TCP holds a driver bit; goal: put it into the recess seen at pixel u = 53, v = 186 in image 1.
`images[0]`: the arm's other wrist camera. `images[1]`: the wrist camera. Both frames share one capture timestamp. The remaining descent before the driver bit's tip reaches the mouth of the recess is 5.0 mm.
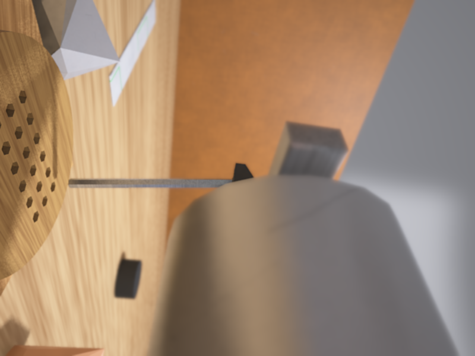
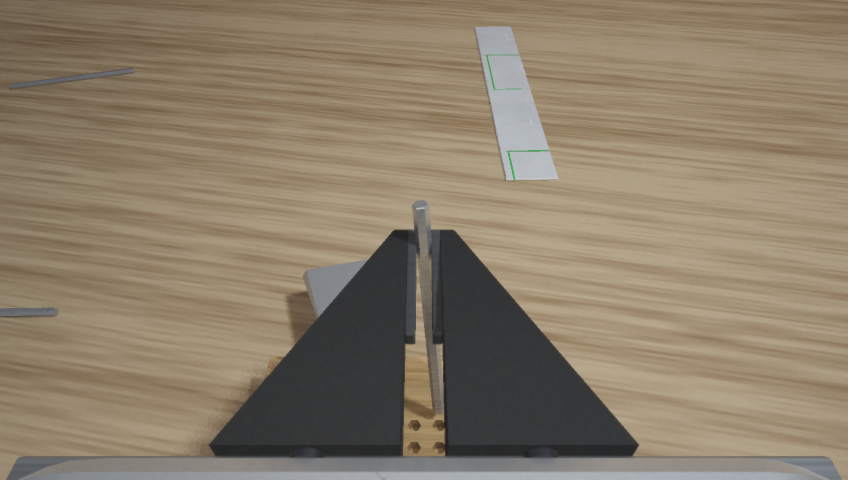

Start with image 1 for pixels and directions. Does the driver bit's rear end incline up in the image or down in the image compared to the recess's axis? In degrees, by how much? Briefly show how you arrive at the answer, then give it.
Tip at (69, 183)
50 mm back along its center line: (199, 183)
If it were straight, that would be at (199, 197)
The difference has a component of 14.9 px up in the image
At about 2.46 px/mm, that's 14.9 / 2.46 = 6.1 mm
Its rear end leans asin(6.1 / 50) = 7° that way, so its tip points down in the image
So: up, 7°
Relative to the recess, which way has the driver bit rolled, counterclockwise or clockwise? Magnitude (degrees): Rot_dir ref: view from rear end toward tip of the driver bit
0°
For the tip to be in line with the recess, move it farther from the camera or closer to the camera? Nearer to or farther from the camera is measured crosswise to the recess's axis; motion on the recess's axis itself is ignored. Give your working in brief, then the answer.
Image 1: tip at (69, 183), recess at (53, 186)
Image 2: tip at (438, 409), recess at (438, 425)
Let g be the gap along the axis, d the offset away from image 1's camera, and s the offset downward in image 1
s ≈ -2.1 mm
In image 1 it looks 5.3 mm out along the axis: 0.92 g + 0.39 d = 5.3
In image 2 it looks -0.3 mm across the axis (right is positive): 0.72 d + 0.7 s = -0.3
Solving: g = 5.1 mm, d = 1.6 mm
So: closer
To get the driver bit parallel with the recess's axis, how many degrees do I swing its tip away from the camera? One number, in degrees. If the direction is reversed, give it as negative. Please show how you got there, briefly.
If it were straight, the driver bit would be seen about 69° from end-on
It's seen about 70° from end-on
Its rear end leans 70 - 69 = 1° farther from the camera, so its tip points closer to the camera
So: +1
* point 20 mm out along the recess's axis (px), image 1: (107, 193)
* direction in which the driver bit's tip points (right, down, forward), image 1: [-0.99, 0.00, -0.14]
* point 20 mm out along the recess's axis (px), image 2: (440, 392)
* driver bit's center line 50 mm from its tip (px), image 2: (428, 295)
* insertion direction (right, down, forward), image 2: [0.00, 0.71, 0.70]
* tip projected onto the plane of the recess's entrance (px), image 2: (438, 417)
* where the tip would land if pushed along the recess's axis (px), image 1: (55, 181)
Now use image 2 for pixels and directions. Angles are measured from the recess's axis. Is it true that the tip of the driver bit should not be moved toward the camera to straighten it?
Yes
